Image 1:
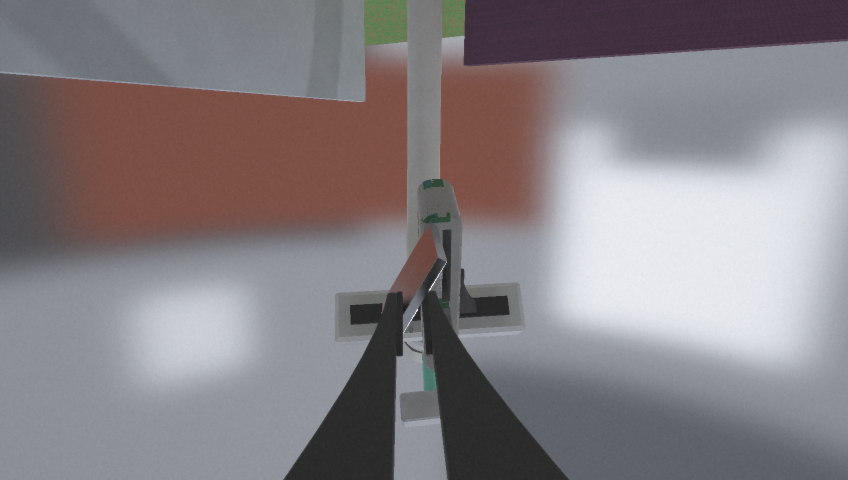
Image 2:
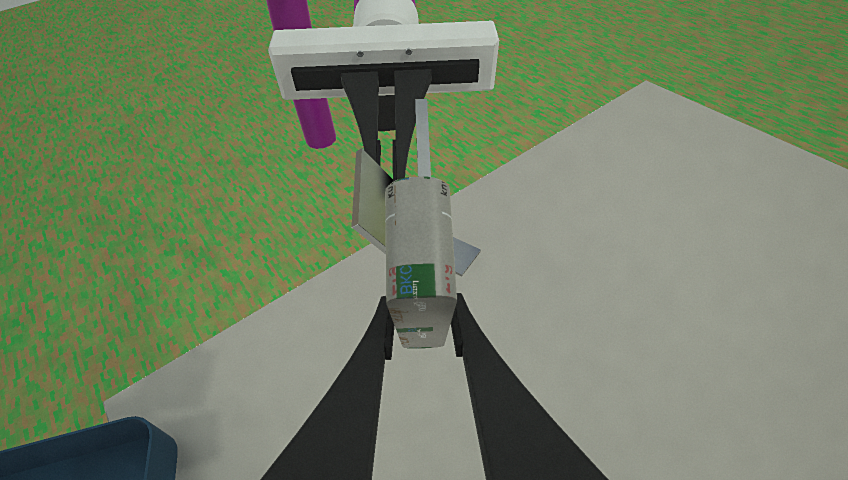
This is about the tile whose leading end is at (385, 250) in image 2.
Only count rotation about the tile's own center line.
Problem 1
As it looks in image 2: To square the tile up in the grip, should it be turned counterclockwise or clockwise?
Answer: clockwise
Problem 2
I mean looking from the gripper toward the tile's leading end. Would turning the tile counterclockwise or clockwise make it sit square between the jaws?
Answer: counterclockwise
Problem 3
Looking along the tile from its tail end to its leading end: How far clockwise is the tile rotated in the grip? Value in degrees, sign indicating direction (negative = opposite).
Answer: +32
